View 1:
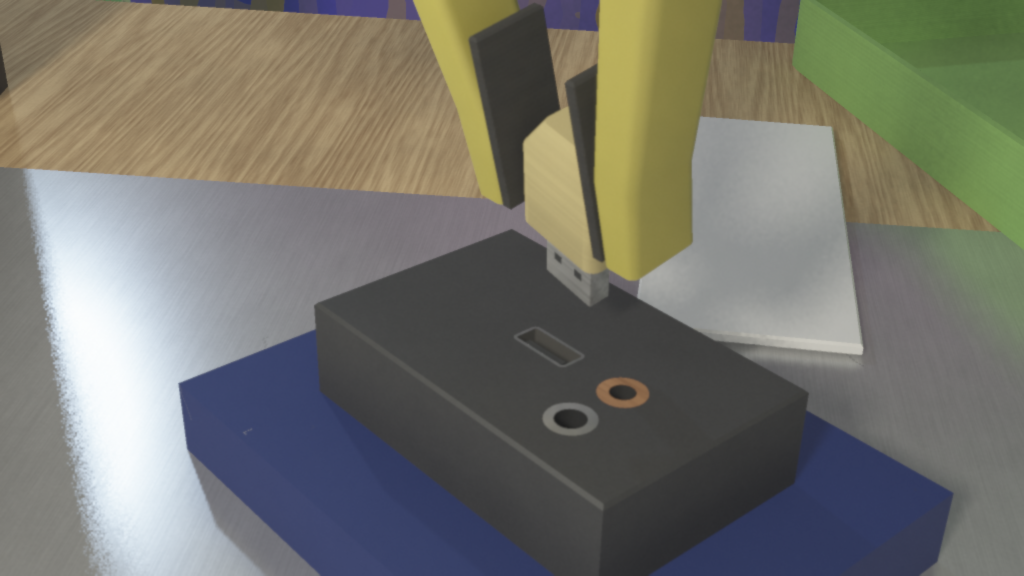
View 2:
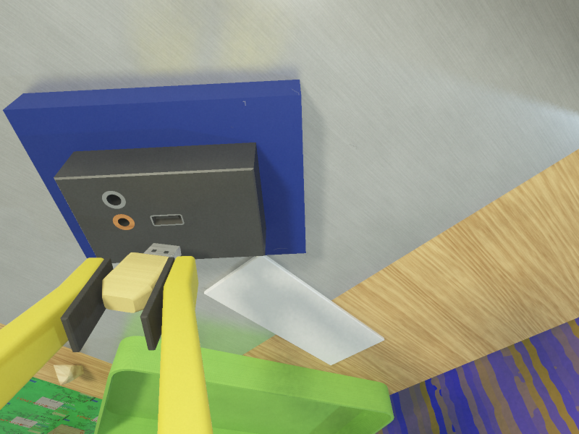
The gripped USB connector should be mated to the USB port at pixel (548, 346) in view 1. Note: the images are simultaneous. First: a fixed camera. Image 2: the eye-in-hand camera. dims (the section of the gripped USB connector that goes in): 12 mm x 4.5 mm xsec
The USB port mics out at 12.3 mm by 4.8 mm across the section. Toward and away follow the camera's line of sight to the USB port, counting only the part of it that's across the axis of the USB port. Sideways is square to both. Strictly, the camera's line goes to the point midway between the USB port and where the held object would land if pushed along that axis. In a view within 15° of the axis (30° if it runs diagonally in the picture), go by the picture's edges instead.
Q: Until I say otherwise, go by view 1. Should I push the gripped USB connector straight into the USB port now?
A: Not yet. Swing the gripped USB connector's tail end 18° to the far side, pivoting on its tip. Turn it 2° counterclockwise, as seen from its tail end. Move the gripped USB connector 4.6 mm left and 5.2 mm to the near side. Then guide it straight in.
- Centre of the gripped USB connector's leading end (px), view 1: (577, 282)
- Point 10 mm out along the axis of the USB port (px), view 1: (550, 298)
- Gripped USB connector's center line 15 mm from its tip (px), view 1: (578, 222)
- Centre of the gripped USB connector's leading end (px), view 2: (167, 248)
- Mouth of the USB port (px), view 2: (167, 220)
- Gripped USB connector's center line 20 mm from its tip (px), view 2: (142, 277)
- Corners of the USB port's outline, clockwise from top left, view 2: (151, 216), (180, 215), (183, 223), (154, 225)
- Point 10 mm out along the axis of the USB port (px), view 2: (161, 236)
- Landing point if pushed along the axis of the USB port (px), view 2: (172, 231)
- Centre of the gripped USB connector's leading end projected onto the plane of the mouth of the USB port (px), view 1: (574, 332)

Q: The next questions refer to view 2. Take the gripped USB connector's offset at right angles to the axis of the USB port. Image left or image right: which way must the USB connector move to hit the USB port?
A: Image left

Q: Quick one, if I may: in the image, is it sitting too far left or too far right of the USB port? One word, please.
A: right
